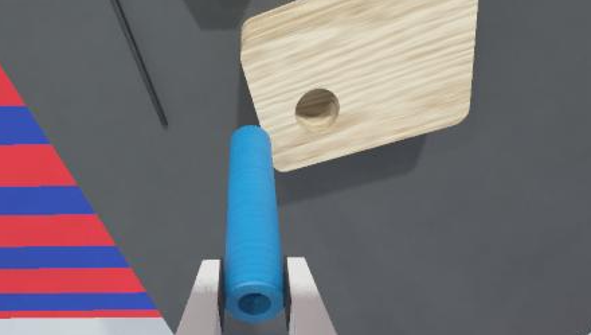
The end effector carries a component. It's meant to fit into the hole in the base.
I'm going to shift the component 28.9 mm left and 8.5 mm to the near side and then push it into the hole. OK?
No. That move goes the wrong way. Shift the component 28.9 mm right and 8.5 mm to the near side. Then guide it straight in.
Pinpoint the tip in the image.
(250, 145)
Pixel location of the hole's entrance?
(317, 111)
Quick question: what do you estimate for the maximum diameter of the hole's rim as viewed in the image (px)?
47 px
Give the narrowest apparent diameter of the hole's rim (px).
41 px
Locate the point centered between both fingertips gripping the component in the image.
(253, 271)
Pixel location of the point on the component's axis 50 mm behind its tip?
(252, 218)
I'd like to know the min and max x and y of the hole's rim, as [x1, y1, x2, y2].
[295, 88, 339, 132]
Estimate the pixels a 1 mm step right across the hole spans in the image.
2.5
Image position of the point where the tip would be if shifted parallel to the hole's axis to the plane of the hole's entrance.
(250, 142)
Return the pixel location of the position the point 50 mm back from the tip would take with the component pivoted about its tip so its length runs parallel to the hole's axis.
(251, 218)
